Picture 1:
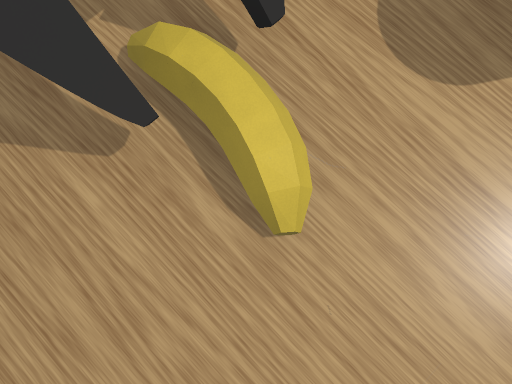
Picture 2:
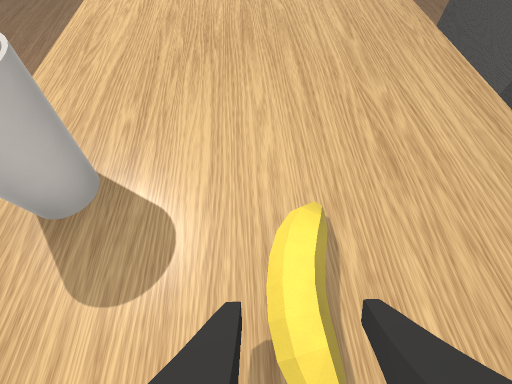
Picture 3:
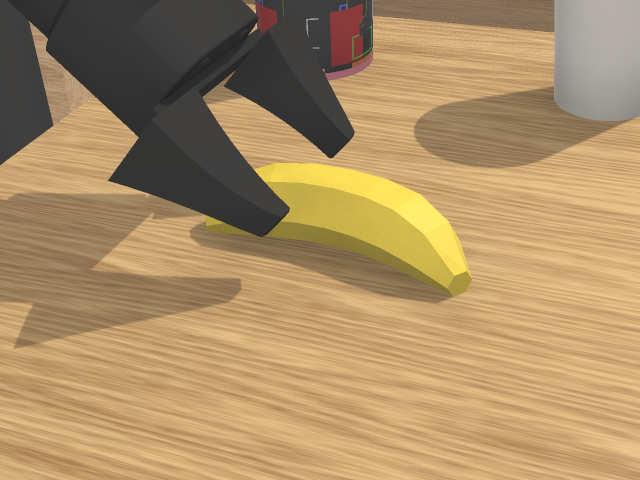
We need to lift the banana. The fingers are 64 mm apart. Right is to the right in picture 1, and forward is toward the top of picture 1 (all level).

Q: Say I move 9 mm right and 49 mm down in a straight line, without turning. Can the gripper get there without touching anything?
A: No
